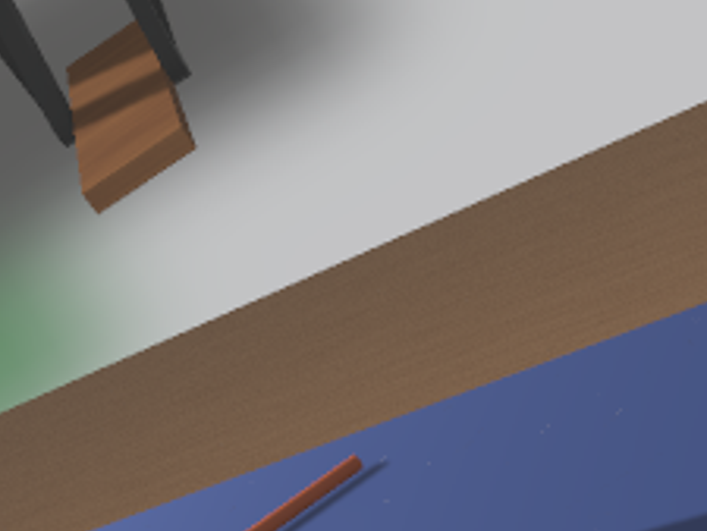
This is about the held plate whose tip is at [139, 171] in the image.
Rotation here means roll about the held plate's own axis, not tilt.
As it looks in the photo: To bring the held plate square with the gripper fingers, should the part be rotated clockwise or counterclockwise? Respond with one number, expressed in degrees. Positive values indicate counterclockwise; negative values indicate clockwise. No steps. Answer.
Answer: -4
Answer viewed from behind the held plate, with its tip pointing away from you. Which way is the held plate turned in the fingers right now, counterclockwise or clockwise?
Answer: clockwise
